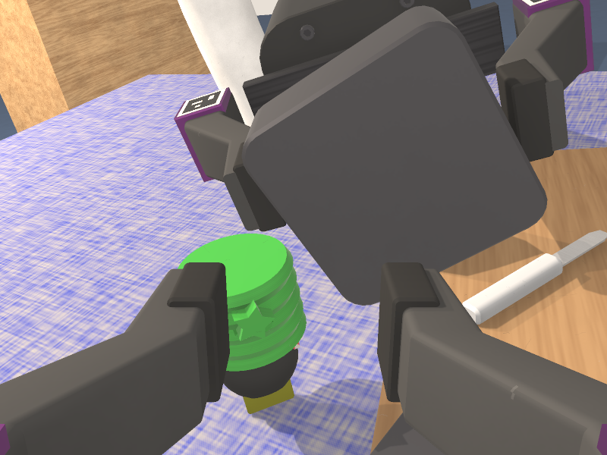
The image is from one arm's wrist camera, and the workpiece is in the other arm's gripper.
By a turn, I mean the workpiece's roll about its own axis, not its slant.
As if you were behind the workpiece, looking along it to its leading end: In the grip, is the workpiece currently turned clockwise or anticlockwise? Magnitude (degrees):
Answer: 16 degrees clockwise
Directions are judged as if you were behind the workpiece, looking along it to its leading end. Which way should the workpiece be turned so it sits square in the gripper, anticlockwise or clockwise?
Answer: Anticlockwise
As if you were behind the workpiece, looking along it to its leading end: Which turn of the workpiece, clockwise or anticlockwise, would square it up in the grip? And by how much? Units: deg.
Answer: 16 degrees anticlockwise
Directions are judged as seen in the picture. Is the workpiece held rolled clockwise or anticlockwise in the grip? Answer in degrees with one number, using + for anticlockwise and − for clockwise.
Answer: 16
